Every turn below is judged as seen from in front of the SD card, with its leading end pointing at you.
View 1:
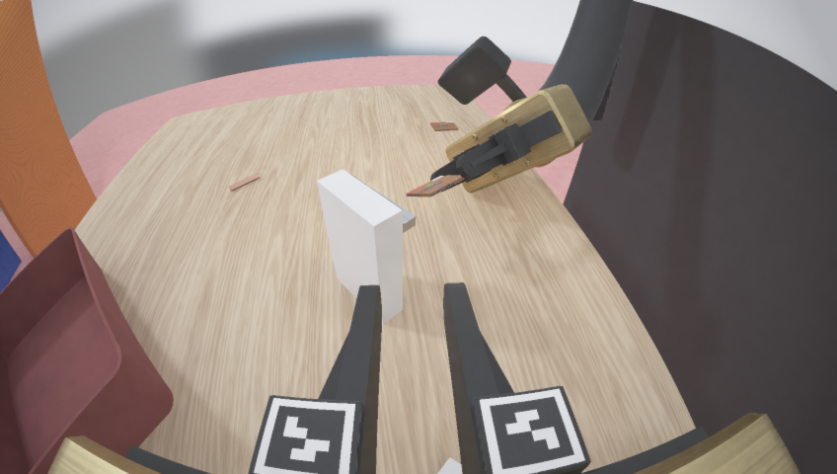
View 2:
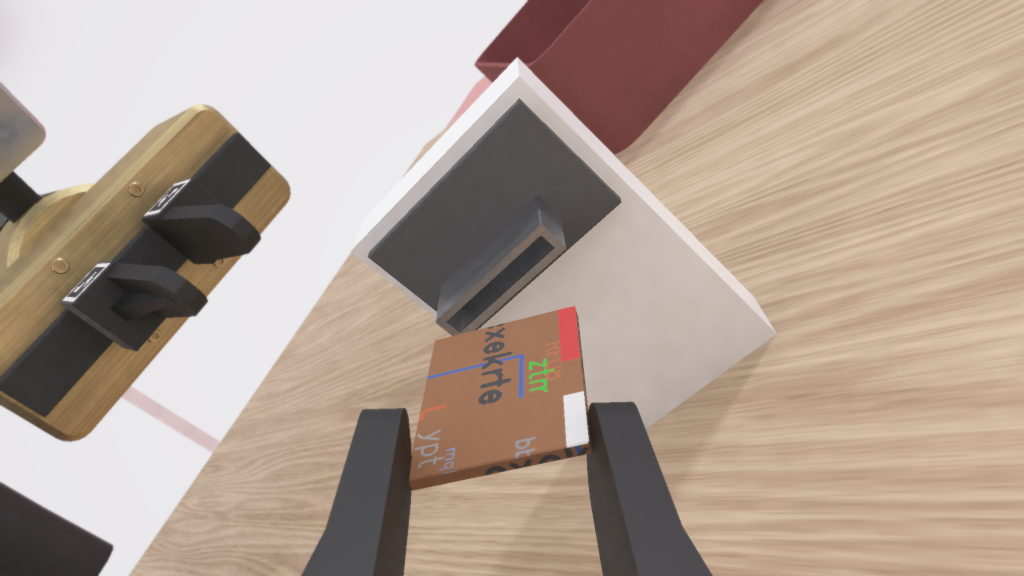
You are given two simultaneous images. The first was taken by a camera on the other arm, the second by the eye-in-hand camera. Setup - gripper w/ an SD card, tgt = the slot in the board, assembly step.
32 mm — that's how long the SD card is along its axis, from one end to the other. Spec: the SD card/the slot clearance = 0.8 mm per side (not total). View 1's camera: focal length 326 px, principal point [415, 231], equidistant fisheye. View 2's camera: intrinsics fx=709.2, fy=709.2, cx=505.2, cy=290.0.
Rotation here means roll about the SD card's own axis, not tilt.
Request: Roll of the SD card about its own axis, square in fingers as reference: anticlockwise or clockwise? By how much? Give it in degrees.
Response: Clockwise, 17°
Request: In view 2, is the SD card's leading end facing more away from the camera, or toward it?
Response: Away
